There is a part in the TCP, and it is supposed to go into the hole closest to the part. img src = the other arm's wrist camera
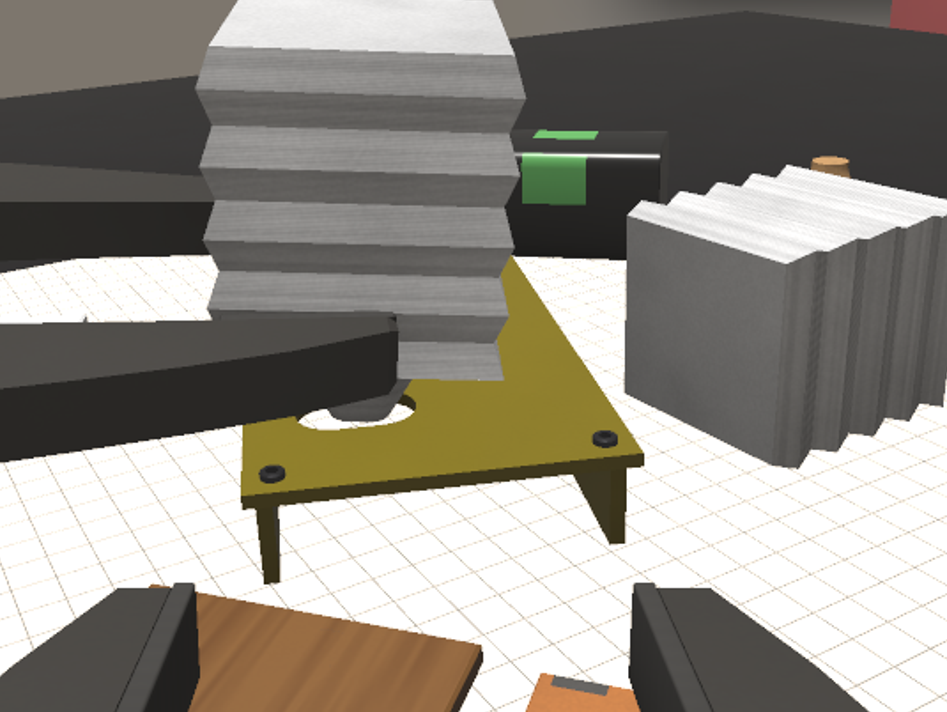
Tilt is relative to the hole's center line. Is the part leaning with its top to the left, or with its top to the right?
Top to the right
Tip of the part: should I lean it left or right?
Right.
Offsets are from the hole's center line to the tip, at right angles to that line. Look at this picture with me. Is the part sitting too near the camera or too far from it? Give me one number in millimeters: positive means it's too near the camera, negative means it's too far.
+5.7 mm
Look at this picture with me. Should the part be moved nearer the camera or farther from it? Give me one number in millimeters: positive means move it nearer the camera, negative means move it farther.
-5.7 mm
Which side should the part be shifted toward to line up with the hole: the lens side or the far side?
the far side
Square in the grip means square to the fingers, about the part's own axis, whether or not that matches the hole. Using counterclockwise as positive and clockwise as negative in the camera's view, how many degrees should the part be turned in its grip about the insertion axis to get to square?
+6.3°
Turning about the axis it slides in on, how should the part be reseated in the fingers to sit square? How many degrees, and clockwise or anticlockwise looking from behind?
6.3 degrees anticlockwise
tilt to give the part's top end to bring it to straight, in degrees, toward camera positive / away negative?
-5.2°
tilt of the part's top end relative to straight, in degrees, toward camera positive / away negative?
+5.2°
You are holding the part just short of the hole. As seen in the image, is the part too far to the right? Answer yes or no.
Yes
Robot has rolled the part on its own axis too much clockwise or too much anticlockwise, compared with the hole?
clockwise
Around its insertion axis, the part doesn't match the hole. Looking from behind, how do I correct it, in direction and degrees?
Counter-clockwise by 6.3°
